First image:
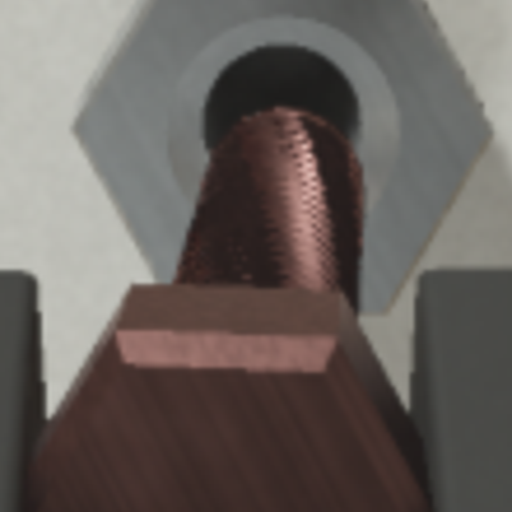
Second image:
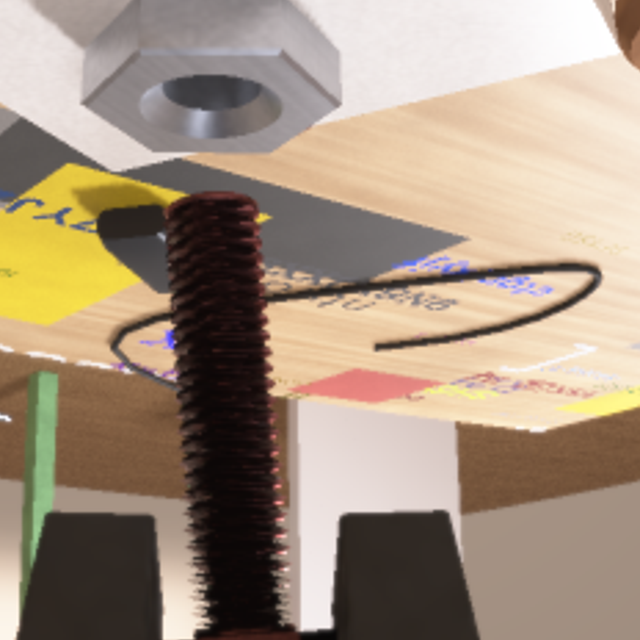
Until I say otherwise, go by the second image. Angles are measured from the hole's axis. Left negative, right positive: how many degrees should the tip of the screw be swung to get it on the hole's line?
4°
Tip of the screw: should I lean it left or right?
Right.
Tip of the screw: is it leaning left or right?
Left.
